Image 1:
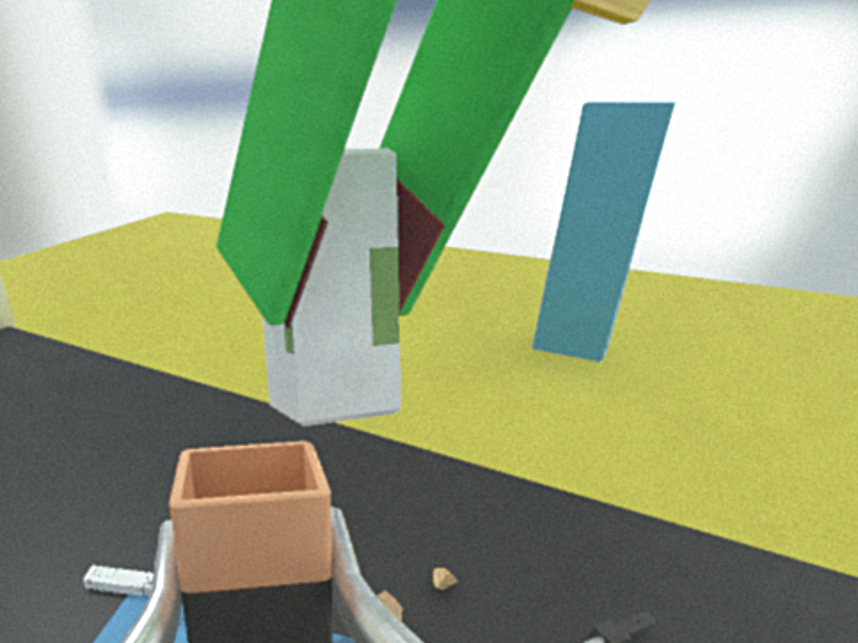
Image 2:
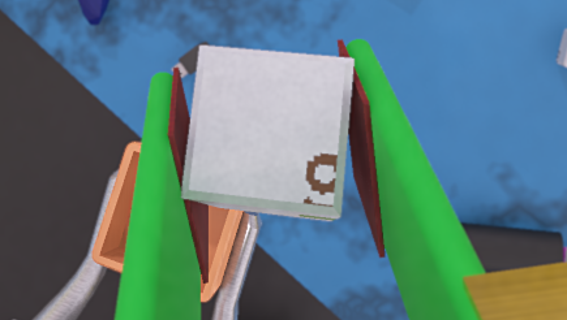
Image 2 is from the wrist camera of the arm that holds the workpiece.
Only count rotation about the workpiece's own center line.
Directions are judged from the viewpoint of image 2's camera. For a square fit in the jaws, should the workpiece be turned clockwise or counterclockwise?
Counterclockwise
